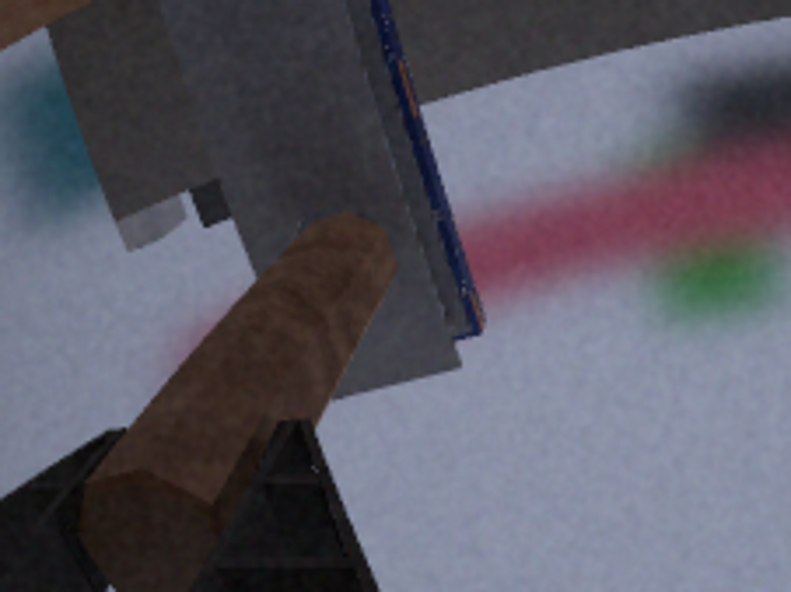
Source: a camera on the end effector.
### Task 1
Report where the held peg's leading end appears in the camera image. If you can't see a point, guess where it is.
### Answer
x=348, y=260
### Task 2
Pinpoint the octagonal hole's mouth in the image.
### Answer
x=337, y=254
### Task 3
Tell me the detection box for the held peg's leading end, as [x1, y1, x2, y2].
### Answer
[305, 216, 392, 303]
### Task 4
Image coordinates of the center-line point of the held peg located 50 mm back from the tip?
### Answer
x=281, y=354
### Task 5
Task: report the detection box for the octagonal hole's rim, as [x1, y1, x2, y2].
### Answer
[290, 204, 387, 302]
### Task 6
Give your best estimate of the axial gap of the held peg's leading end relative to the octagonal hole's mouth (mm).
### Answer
3.0 mm
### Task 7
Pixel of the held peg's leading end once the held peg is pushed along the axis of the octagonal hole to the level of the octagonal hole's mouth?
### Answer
x=351, y=256
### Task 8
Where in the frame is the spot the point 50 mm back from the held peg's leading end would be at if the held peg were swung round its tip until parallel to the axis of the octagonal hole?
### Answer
x=281, y=353
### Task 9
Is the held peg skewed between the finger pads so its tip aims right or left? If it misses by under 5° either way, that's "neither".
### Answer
neither
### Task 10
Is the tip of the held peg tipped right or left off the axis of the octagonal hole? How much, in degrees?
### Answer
0.0°
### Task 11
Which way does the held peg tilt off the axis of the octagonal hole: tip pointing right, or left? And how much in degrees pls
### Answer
0.0°
